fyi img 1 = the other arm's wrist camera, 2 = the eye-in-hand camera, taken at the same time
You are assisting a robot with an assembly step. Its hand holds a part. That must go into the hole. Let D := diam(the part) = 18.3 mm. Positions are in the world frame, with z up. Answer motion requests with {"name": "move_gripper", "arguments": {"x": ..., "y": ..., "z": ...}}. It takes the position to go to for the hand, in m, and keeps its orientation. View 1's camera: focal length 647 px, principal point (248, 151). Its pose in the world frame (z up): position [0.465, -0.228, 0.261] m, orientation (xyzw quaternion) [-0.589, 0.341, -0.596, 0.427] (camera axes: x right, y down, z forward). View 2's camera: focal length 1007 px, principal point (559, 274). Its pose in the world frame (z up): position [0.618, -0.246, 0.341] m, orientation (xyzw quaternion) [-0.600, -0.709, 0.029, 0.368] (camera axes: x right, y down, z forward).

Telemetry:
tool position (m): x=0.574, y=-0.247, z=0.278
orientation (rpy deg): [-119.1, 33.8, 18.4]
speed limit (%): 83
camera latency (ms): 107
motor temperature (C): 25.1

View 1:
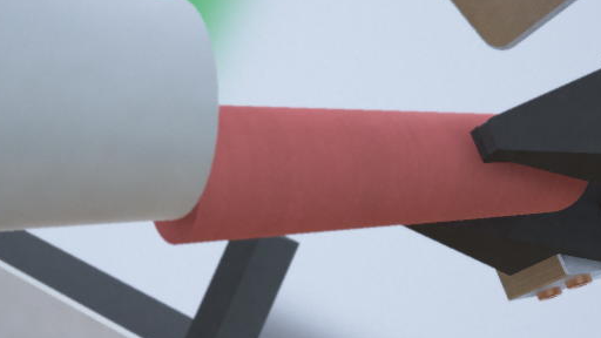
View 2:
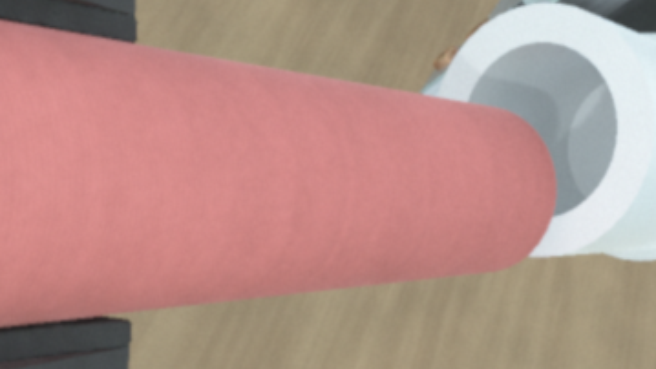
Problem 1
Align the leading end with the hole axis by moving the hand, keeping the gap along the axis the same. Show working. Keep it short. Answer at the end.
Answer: Now at x=0.574, y=-0.247, z=0.278
Move by x=-0.003, y=0.002, z=0.008
x: 0.574 - 0.003 = 0.571
y: -0.247 + 0.002 = -0.245
z: 0.278 + 0.008 = 0.286
So: {"name": "move_gripper", "arguments": {"x": 0.571, "y": -0.245, "z": 0.286}}
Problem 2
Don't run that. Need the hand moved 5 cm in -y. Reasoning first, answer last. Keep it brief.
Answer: Now at x=0.574, y=-0.247, z=0.278
Move by x=0.000, y=-0.050, z=0.000
x: 0.574 + 0.000 = 0.574
y: -0.247 - 0.050 = -0.297
z: 0.278 + 0.000 = 0.278
So: {"name": "move_gripper", "arguments": {"x": 0.574, "y": -0.297, "z": 0.278}}
